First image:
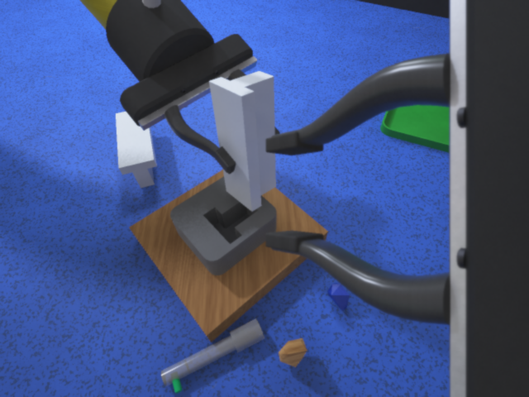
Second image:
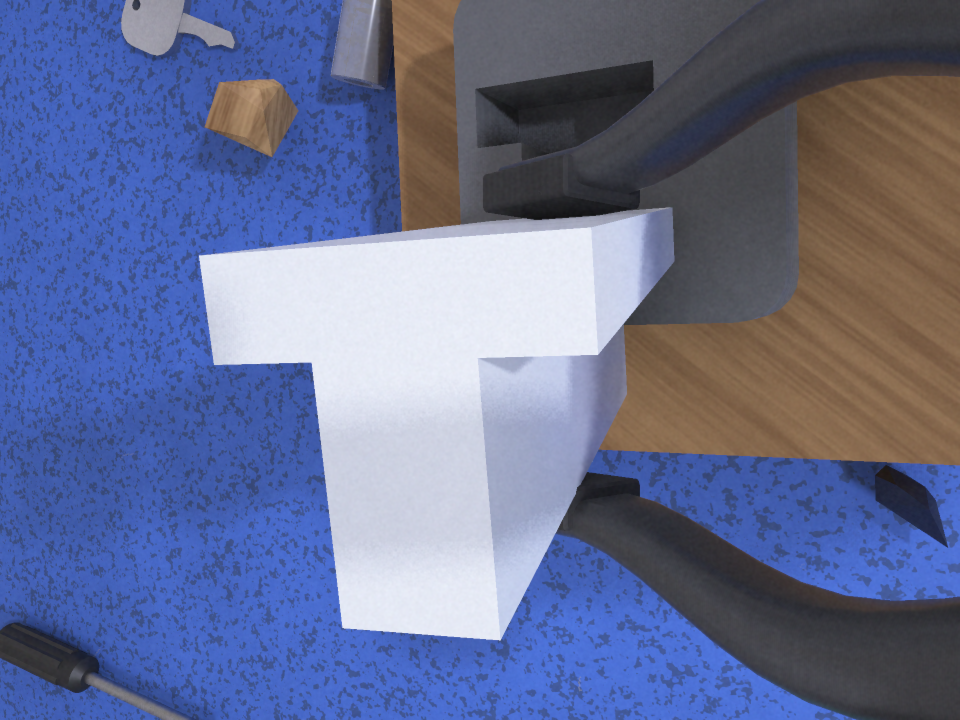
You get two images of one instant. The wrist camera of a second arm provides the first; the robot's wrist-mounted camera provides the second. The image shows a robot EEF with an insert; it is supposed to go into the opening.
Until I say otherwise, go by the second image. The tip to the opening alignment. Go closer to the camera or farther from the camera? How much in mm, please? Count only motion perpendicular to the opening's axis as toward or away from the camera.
Farther, 12 mm
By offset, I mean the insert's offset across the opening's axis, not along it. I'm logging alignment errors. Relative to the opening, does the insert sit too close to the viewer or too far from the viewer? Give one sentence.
It sits too close to the viewer.
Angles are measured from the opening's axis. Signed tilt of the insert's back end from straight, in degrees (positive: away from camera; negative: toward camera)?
-9.8°
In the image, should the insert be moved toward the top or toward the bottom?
Top
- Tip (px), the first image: [254, 191]
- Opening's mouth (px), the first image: [234, 216]
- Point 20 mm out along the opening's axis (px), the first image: [231, 203]
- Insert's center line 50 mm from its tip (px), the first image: [251, 146]
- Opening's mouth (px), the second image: [562, 170]
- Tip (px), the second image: [583, 306]
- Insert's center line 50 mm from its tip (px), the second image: [530, 346]
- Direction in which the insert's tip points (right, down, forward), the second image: [0.28, -0.19, 0.94]
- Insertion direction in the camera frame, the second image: [0.43, -0.08, 0.90]
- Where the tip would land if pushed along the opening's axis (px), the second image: [591, 305]
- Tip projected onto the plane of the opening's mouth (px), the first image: [255, 195]
